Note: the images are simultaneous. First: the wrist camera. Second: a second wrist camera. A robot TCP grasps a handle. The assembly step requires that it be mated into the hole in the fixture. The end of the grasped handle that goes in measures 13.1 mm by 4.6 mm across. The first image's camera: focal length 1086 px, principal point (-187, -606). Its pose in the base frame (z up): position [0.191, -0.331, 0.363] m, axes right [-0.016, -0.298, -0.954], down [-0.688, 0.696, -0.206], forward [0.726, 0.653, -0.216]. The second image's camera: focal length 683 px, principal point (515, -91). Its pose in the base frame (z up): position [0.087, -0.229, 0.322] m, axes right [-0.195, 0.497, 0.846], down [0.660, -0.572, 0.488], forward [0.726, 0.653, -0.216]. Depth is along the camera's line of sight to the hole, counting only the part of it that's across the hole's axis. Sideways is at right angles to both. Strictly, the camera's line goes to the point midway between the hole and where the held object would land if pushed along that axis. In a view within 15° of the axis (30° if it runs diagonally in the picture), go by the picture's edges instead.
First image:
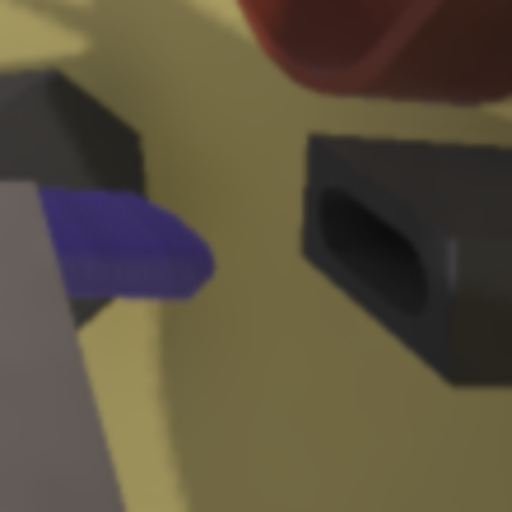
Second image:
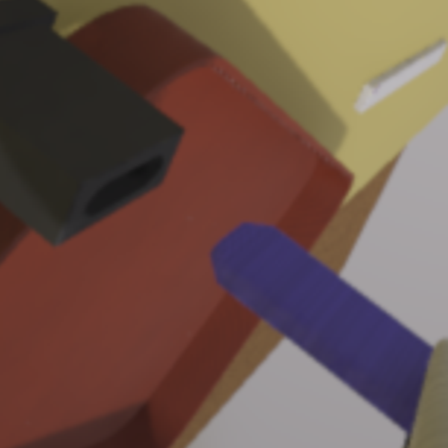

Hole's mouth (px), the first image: (369, 247)
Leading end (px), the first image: (192, 246)
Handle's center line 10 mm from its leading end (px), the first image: (103, 242)
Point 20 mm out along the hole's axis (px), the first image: (199, 240)
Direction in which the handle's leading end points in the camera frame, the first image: [0.96, 0.20, 0.21]
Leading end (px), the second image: (227, 238)
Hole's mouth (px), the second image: (126, 185)
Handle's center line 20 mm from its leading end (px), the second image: (325, 314)
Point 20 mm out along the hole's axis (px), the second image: (217, 257)
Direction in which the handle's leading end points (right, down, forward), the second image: [-0.85, -0.49, 0.21]
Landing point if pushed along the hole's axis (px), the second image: (141, 170)
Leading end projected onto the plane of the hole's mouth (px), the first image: (352, 252)

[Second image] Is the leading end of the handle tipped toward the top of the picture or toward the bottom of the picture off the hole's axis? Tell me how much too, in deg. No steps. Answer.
0°
